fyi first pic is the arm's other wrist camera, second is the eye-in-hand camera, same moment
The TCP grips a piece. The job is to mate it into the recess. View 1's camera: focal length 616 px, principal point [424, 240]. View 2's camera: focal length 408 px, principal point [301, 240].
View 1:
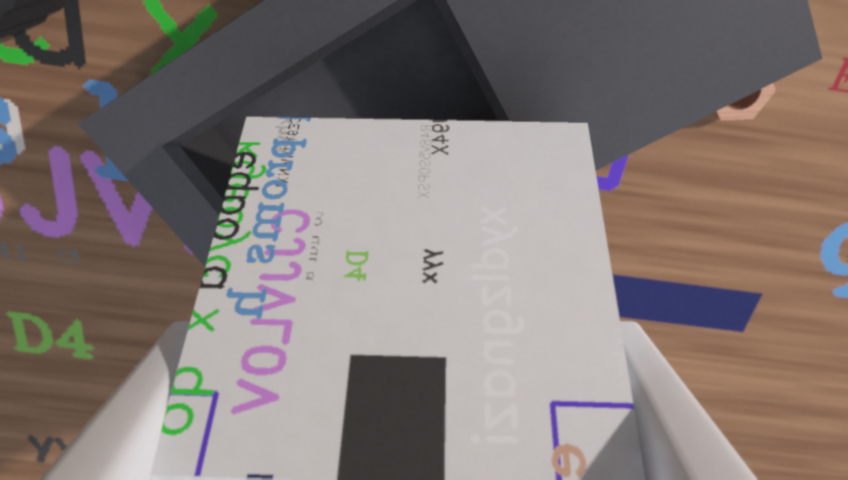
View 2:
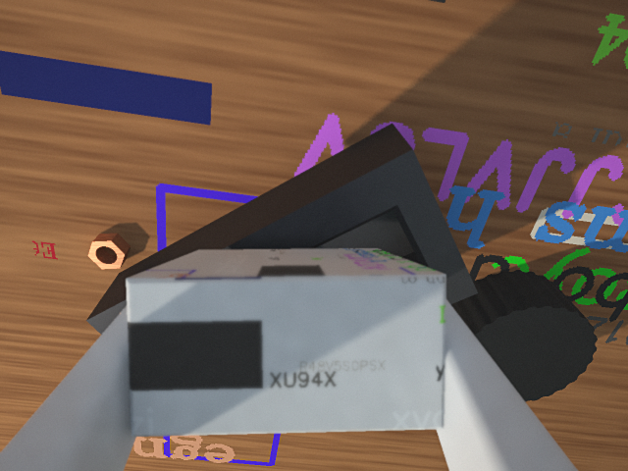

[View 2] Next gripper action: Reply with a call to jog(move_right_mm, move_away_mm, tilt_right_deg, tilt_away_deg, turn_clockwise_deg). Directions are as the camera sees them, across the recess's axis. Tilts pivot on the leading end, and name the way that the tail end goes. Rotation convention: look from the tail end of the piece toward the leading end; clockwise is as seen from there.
jog(15.1, 3.4, -3, 26, -30)
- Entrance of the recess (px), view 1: [339, 142]
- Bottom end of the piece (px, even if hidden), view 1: [417, 172]
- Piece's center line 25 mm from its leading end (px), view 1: [411, 290]
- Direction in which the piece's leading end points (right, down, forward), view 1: [0.03, -0.83, 0.56]
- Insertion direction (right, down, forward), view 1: [0.00, -0.49, 0.87]
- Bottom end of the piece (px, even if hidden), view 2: [288, 293]
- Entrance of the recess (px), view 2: [334, 284]
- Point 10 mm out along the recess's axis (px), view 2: [336, 302]
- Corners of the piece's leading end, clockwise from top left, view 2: [201, 252], [373, 250], [373, 333], [203, 335]
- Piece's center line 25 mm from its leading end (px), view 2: [288, 311]
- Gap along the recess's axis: 8.6 mm
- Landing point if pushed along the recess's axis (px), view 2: [289, 277]
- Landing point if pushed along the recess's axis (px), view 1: [417, 155]
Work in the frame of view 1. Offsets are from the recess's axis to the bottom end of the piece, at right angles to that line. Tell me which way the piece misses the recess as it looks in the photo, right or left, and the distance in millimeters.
Right, 15.5 millimeters
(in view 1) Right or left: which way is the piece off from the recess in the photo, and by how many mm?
Right, 15.5 mm
